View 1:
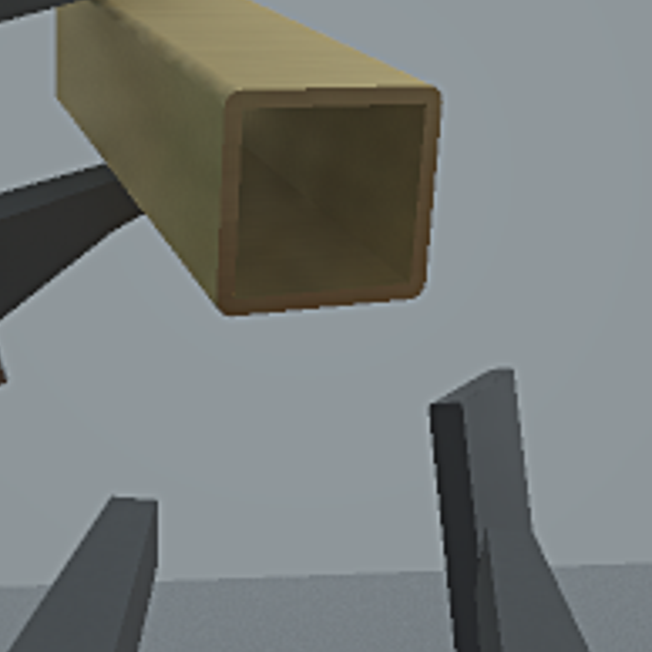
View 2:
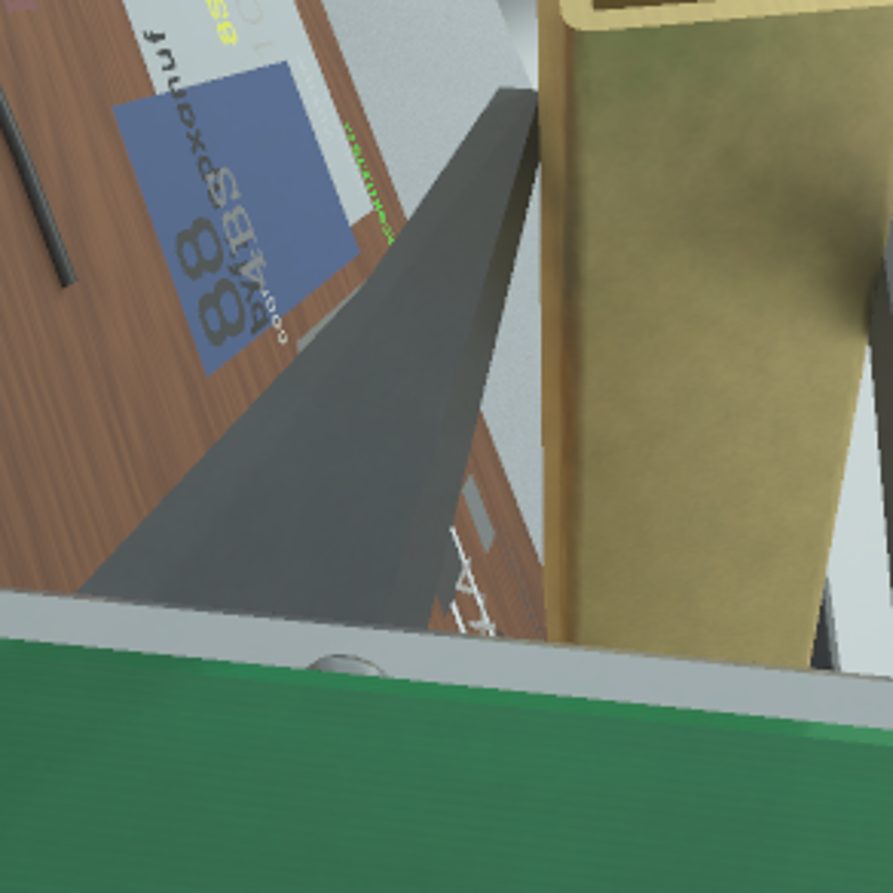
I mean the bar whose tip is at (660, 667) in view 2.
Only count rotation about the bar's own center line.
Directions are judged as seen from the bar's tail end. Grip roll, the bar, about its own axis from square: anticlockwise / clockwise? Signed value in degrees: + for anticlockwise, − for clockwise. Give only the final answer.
15
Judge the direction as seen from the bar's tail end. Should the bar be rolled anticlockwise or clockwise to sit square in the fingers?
Clockwise
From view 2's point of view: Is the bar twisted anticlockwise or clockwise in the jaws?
Anticlockwise
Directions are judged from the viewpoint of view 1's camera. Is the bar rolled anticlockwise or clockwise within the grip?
Clockwise
